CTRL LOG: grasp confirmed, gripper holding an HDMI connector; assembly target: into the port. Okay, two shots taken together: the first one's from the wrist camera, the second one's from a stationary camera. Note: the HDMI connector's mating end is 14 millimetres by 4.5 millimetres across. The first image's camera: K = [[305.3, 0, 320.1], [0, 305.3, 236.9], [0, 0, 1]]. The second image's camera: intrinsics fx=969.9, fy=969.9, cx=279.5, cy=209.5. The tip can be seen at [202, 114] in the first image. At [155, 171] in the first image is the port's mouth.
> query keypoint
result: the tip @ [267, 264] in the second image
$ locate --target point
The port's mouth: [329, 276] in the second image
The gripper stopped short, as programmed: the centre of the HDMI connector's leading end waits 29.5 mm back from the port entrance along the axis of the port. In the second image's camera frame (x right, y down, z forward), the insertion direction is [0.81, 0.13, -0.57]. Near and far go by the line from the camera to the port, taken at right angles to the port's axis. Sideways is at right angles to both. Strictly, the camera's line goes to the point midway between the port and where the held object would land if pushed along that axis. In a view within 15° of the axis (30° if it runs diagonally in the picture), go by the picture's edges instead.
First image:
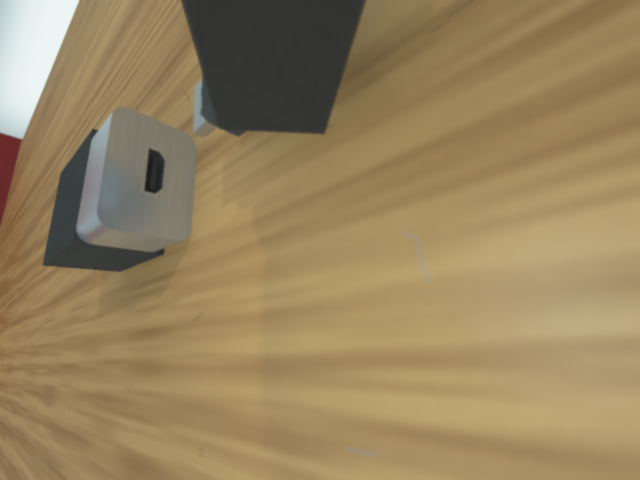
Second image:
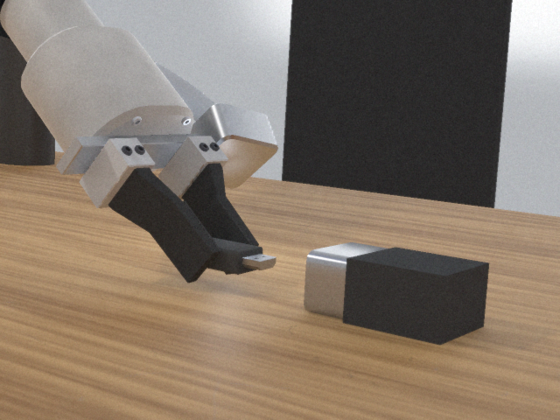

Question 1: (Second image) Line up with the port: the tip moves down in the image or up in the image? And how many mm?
0 mm
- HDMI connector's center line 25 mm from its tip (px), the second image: [221, 254]
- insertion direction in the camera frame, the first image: [-0.76, 0.21, 0.61]
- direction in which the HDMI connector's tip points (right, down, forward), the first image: [-0.75, 0.28, 0.60]
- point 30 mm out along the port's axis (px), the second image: [272, 265]
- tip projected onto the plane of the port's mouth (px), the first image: [152, 157]
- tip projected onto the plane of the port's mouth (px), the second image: [323, 275]
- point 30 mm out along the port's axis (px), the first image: [206, 130]
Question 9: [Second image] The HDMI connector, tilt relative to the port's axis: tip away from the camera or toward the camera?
away
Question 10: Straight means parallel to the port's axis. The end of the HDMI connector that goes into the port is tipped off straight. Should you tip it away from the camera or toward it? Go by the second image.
toward
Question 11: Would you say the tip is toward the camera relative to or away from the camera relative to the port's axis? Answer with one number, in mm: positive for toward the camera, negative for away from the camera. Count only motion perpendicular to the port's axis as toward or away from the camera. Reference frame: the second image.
4
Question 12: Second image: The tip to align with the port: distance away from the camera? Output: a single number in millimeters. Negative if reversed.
4
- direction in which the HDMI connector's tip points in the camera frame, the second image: [0.84, 0.14, -0.52]
